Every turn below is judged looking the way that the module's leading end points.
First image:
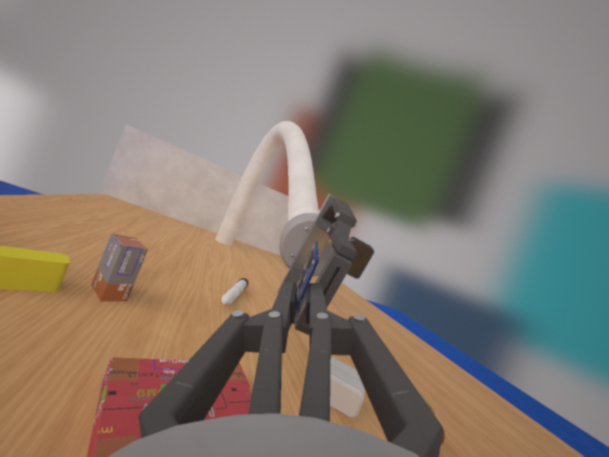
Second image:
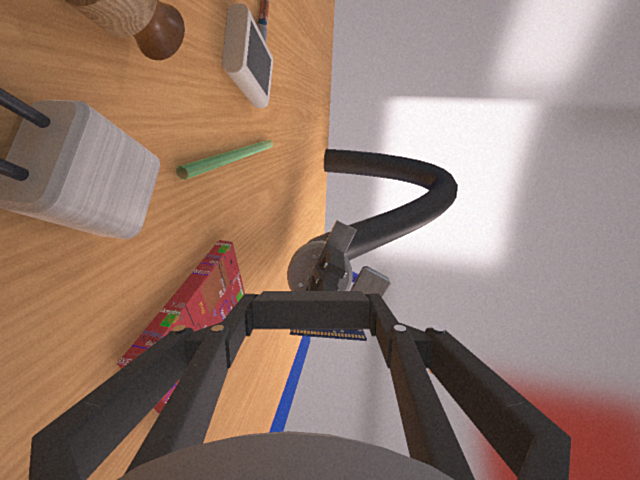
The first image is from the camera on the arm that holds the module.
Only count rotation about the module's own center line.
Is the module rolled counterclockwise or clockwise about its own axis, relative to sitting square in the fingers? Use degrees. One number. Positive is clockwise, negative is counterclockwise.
+20.8
